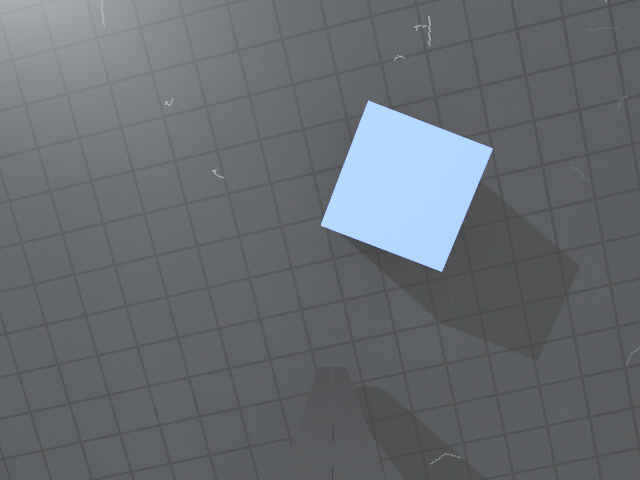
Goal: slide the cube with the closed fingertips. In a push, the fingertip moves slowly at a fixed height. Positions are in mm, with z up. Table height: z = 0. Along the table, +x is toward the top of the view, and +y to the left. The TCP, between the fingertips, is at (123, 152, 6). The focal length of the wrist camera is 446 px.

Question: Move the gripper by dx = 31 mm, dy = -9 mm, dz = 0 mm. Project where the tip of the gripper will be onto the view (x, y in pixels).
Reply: (378, 225)

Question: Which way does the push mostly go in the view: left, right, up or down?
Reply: up

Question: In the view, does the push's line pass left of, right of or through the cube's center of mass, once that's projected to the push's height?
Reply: Through it

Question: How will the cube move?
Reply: It slides along with almost no turn.

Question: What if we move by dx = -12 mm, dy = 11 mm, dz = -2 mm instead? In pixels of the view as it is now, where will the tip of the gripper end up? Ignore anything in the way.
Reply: (281, 425)

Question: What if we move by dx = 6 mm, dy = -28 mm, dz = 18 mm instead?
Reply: (507, 387)

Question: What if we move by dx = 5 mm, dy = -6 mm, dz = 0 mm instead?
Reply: (363, 354)
